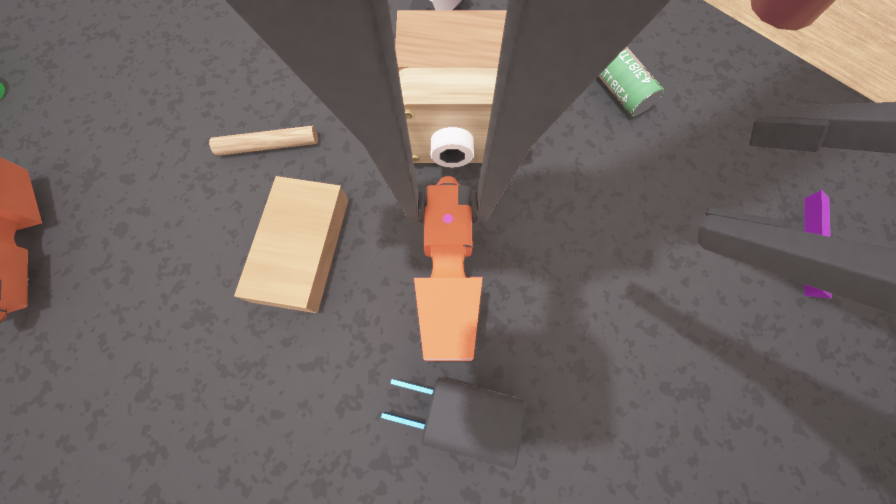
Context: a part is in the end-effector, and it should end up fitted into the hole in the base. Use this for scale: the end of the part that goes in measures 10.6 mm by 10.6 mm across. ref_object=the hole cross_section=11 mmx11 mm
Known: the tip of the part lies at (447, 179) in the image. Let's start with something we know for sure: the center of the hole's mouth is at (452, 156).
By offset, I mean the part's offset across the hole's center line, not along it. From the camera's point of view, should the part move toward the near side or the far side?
Toward the near side.
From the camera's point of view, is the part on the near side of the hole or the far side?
The far side.
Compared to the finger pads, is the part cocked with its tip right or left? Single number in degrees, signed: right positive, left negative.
0
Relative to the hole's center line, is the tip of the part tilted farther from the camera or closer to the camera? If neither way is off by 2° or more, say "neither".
neither
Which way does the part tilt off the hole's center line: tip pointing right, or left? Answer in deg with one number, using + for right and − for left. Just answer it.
0
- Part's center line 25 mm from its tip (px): (448, 231)
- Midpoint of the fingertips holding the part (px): (448, 214)
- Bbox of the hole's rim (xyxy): [439, 149, 464, 162]
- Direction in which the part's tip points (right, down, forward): [0.00, -0.95, 0.33]
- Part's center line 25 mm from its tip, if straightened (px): (447, 231)
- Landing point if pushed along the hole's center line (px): (447, 159)
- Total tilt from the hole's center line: 1°
